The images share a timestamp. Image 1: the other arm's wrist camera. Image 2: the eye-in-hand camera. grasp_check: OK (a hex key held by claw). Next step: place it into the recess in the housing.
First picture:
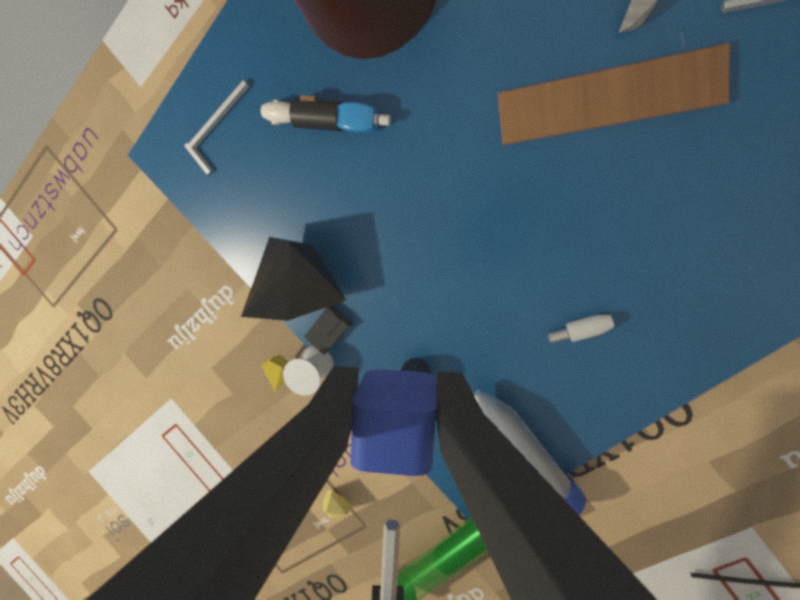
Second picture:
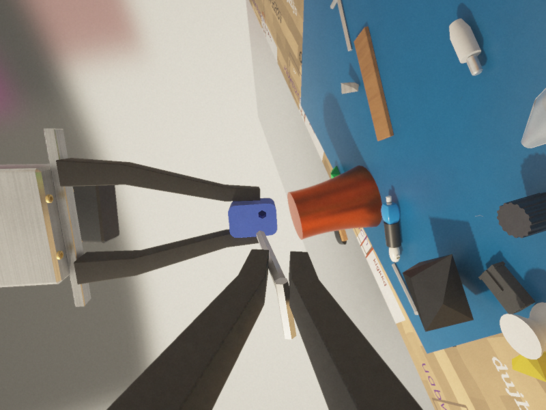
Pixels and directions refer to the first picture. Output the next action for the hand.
Tilt the hex key's rear end 7° toward the viewer, pivoting on its tip. Turn it 5° clockwise, as seen from its rear end. Shift the hex key 3.2 mm to the right and 1.5 mm away from the viewer. Then guide it straight in.
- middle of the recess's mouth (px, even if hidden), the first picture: [408, 435]
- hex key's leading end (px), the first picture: [392, 524]
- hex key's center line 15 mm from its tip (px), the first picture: [390, 564]
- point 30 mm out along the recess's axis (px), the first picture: [402, 530]
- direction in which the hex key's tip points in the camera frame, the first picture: [0.05, -0.96, -0.29]
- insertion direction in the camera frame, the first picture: [0.05, -0.99, -0.16]
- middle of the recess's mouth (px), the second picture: [262, 214]
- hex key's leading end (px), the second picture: [260, 234]
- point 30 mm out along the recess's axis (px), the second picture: [263, 230]
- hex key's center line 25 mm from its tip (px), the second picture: [268, 253]
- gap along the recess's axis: 27.3 mm
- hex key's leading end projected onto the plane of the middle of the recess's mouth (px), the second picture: [259, 219]
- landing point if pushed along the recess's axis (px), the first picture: [397, 437]
